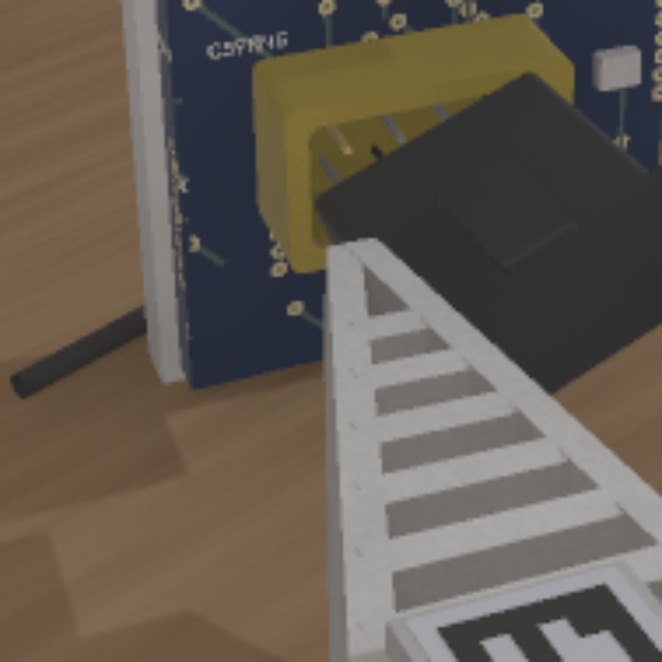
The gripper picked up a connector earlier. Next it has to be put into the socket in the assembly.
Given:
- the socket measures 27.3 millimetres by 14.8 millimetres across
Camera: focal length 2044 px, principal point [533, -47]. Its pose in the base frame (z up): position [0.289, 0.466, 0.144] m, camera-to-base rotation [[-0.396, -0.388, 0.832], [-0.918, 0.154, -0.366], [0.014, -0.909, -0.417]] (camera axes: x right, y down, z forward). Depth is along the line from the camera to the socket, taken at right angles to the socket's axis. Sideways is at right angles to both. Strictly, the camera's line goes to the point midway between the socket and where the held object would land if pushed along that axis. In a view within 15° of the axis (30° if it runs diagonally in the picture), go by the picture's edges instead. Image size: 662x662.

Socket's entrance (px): [434, 166]
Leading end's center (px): [446, 183]
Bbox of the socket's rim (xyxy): [308, 81, 553, 252]
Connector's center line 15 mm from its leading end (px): [509, 250]
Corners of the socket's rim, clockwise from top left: [308, 129], [553, 81], [550, 200], [312, 252]
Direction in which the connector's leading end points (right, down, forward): [-0.45, -0.34, 0.82]
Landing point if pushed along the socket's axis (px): [434, 166]

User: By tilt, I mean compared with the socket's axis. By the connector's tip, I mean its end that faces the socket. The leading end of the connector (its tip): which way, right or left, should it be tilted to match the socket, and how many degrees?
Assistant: Right, 4°

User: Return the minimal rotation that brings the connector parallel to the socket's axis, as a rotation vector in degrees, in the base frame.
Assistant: [0, -2, -3]

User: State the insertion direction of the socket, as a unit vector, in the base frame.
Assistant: [1.00, 0.00, 0.00]

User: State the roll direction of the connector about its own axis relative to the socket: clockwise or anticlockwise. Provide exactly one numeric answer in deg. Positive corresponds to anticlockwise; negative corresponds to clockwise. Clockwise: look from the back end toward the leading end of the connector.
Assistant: 20

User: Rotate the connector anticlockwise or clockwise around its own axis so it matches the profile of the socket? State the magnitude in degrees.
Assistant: 20 degrees clockwise

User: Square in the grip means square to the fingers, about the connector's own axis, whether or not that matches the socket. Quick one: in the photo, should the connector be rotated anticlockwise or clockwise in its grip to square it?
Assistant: It should be rotated clockwise in its grip.

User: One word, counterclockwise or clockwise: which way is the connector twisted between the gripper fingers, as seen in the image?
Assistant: counterclockwise

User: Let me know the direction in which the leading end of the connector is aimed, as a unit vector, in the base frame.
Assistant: [1.00, 0.06, -0.04]

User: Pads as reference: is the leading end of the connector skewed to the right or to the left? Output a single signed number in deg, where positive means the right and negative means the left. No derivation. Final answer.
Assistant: 0

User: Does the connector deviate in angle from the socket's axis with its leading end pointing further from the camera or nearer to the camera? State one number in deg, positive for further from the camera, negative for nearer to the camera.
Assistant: 0

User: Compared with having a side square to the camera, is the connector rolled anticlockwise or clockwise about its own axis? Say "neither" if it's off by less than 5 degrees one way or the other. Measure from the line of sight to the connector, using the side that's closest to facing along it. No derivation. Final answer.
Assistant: Clockwise
